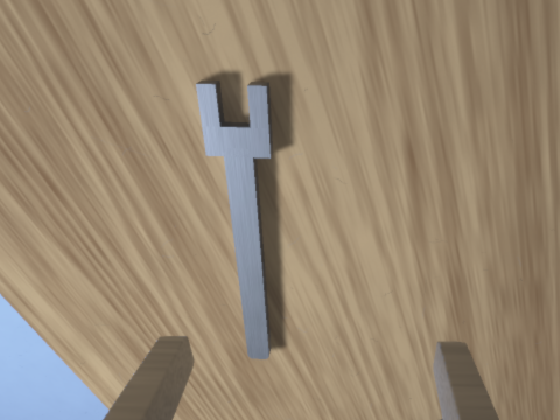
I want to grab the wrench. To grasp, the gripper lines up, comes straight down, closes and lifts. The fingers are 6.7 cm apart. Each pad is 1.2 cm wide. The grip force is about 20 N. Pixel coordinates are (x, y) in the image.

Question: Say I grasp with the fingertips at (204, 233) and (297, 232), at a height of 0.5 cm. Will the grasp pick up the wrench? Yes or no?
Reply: Yes
